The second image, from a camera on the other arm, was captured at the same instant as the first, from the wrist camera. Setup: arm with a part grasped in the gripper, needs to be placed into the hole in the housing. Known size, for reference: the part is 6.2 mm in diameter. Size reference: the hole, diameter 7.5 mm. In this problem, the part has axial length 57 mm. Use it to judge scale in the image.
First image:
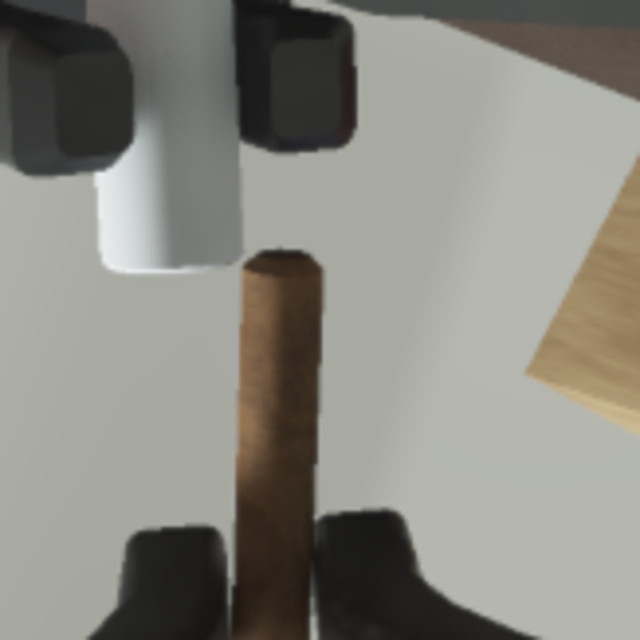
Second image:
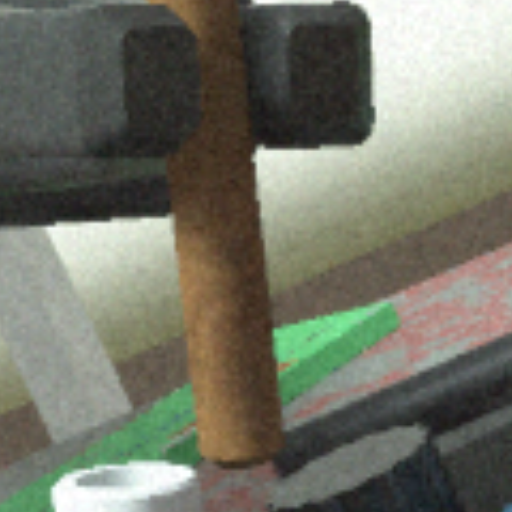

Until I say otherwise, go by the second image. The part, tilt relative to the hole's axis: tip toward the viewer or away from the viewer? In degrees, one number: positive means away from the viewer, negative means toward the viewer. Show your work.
If it were straight, the part would be seen about 78° from end-on
It's seen about 74° from end-on
Its rear end leans 78 - 74 = 4° toward the viewer, so its tip points away from the viewer
So: 4

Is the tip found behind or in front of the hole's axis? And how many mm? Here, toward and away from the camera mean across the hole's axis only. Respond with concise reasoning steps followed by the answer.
The second image: tip at [244, 461], hole at [126, 477]
The first image: tip at [283, 254], hole at [173, 261]
Let g be the gap along the axis, d the offset away from the second image's camera, and s the offset to the right in the second image
s ≈ 8.5 mm
In the second image it looks 0.5 mm out along the axis: 0.98 g + 0.2 d - 0.01 s = 0.5
In the first image it looks 8.2 mm across the axis (right is positive): 0.41 d + 0.91 s = 8.2
Solving: g = 0.4 mm, d = 1.1 mm
So: Behind, 1.1 mm

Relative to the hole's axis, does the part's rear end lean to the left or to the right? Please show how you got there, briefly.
Tip at [244, 461]
30 mm back along its center line: [197, 45]
If it were straight, that would be at [217, 42]
The difference has a component of 21.5 px to the left
At about 14.43 px/mm, that's 21.5 / 14.43 = 1.5 mm
Its rear end leans asin(1.5 / 30) = 3° that way, so its tip points to the right
So: Left
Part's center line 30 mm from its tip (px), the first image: [271, 623]
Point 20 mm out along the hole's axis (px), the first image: [188, 520]
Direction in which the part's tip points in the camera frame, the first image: [0.06, -0.97, -0.22]
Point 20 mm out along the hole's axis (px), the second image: [106, 197]
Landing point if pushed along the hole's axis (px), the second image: [244, 465]
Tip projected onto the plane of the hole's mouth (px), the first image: [283, 250]

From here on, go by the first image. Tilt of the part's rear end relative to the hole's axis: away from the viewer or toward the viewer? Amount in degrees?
Away, 2°
